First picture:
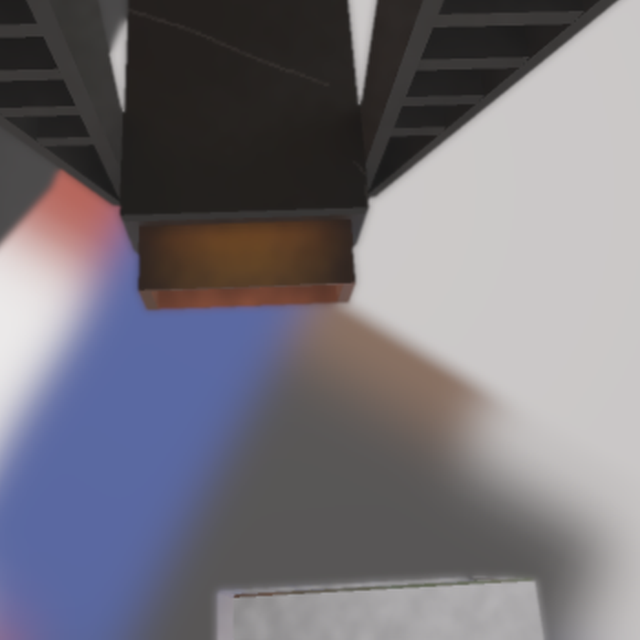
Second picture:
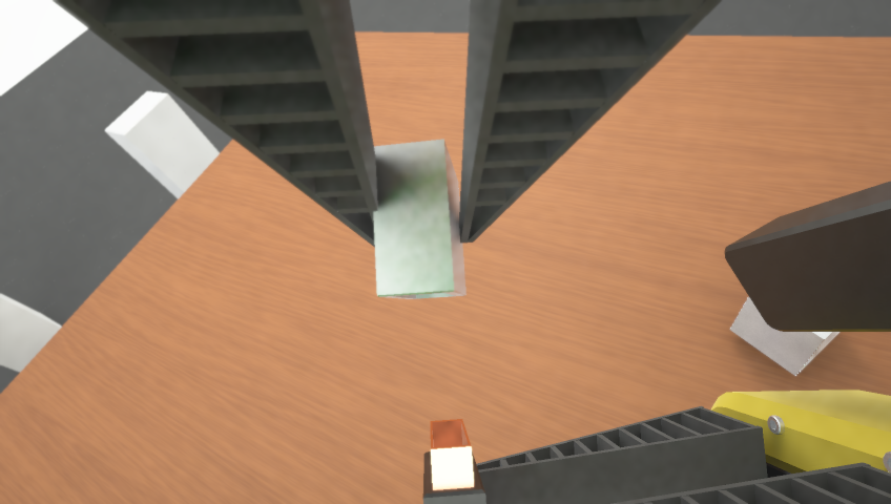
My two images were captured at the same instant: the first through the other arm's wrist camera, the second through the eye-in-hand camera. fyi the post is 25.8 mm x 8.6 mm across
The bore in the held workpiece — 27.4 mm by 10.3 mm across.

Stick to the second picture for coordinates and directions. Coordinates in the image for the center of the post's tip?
[448, 432]
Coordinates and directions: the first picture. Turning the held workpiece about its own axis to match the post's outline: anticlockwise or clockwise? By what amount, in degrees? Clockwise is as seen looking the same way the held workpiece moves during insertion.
8.7° anticlockwise
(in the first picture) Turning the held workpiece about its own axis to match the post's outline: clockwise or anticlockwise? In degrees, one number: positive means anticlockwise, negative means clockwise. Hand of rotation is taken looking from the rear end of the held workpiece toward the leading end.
8.7
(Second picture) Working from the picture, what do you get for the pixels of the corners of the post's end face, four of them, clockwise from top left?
[430, 421], [462, 418], [471, 446], [430, 449]
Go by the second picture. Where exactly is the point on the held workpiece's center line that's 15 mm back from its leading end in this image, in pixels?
[424, 229]
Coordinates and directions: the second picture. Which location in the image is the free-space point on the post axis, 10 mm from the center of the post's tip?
[445, 389]
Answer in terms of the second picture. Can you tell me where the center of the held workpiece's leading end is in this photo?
[428, 296]
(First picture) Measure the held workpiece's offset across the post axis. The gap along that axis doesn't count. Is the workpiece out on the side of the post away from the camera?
Yes
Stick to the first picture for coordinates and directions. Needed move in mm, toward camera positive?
3.7 mm
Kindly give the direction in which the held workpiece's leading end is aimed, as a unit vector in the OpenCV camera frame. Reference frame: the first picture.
[-0.04, -0.91, 0.41]
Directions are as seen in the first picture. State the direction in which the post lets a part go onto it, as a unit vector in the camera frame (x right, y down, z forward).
[-0.04, -0.91, 0.41]
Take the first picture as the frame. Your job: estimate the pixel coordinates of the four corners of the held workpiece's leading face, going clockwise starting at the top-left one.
[216, 590], [478, 576], [534, 577], [232, 594]
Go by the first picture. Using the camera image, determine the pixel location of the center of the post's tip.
[247, 297]
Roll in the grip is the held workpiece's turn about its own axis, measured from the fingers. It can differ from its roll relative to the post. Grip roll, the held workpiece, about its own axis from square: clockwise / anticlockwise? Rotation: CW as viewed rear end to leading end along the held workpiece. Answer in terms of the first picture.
clockwise
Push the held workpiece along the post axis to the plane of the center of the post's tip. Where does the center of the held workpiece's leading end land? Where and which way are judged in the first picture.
[345, 300]
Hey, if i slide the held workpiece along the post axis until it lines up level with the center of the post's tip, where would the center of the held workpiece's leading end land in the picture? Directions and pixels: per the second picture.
[437, 448]
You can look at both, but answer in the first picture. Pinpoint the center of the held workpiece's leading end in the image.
[368, 584]
